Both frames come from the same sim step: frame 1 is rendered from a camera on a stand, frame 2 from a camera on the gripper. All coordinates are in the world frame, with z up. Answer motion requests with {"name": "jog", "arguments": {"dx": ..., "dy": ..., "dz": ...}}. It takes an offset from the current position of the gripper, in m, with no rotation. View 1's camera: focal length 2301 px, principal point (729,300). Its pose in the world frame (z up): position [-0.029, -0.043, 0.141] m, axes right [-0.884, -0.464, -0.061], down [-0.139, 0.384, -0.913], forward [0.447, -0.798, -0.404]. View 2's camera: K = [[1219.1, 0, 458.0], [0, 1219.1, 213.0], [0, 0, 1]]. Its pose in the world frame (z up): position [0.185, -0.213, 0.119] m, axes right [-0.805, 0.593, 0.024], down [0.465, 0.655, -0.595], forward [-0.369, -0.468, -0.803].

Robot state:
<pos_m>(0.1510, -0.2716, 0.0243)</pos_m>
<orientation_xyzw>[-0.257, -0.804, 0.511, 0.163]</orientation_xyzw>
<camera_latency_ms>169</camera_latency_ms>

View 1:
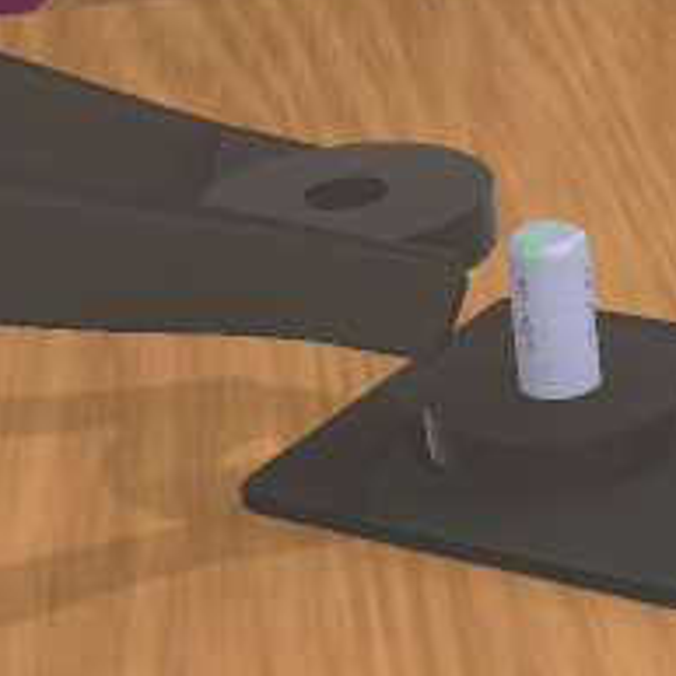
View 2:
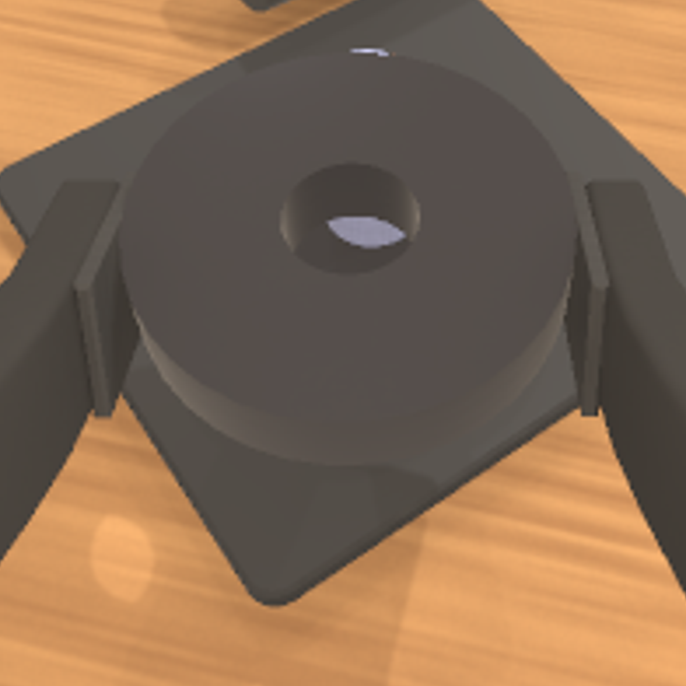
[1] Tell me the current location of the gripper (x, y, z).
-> (0.1510, -0.2716, 0.0243)
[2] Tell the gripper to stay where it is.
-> {"name": "jog", "arguments": {"dx": 0.0000, "dy": 0.0000, "dz": 0.0000}}
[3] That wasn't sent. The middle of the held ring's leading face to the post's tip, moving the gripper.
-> {"name": "jog", "arguments": {"dx": -0.0159, "dy": -0.0222, "dz": -0.0042}}
